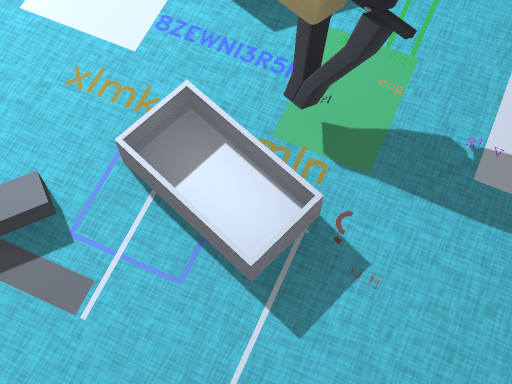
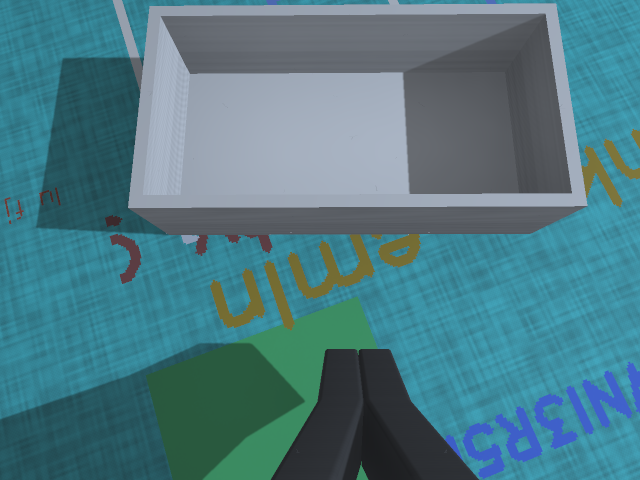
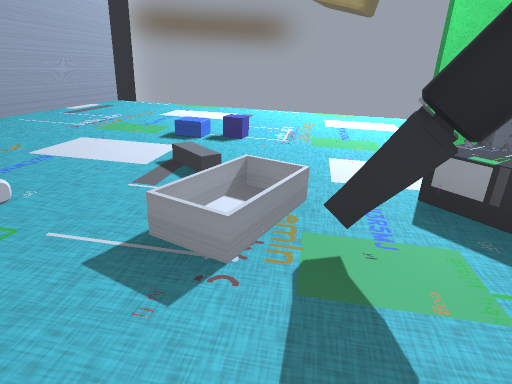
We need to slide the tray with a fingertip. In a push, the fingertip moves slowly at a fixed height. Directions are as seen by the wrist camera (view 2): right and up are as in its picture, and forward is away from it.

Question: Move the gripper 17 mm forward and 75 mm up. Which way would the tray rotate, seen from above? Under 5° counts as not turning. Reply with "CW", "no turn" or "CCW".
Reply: no turn
